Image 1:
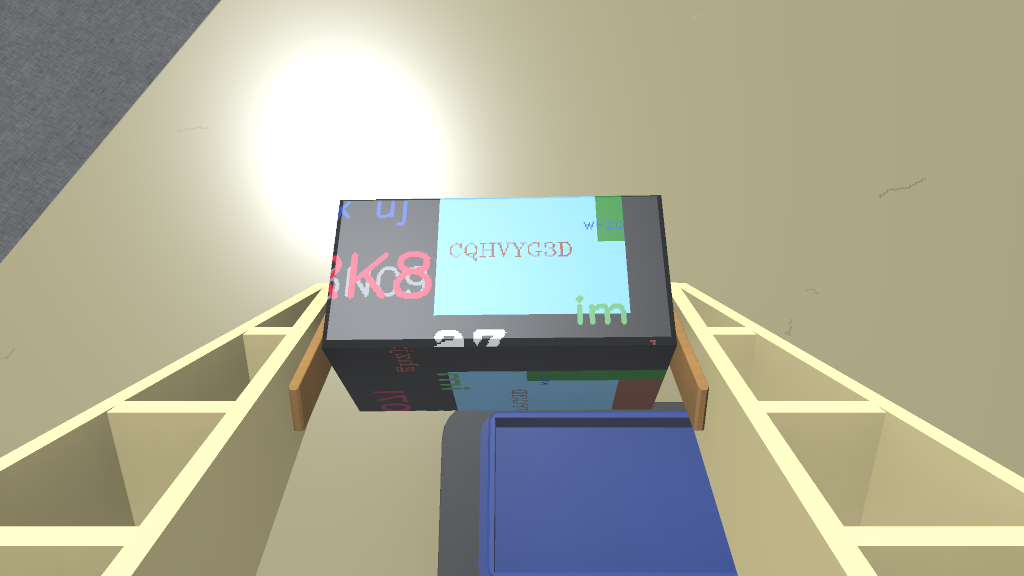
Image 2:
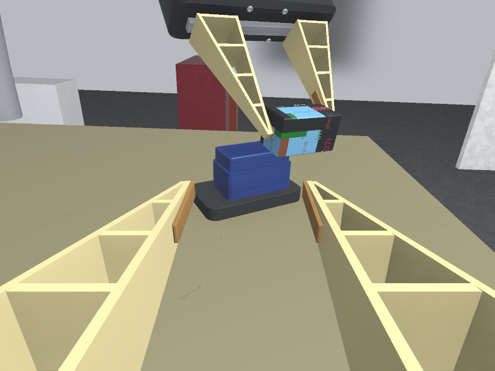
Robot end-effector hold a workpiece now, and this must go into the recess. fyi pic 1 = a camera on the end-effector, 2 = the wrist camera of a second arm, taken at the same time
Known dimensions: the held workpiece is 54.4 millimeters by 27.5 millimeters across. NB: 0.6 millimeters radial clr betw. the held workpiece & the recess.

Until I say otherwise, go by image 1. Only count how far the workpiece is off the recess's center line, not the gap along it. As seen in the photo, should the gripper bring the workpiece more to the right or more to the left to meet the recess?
It should bring it more to the right.

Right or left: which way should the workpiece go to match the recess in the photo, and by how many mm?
Right, 25.7 mm

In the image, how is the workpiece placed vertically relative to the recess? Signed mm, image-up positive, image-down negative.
+27.4 mm

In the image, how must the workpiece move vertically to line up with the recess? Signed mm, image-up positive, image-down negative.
-27.4 mm

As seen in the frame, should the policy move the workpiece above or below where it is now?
Below

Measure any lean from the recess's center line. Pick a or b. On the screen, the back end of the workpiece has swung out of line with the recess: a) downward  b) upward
b

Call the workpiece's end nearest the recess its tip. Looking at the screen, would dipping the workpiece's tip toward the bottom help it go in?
No

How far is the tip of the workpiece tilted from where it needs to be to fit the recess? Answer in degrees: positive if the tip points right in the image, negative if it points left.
+1.6°
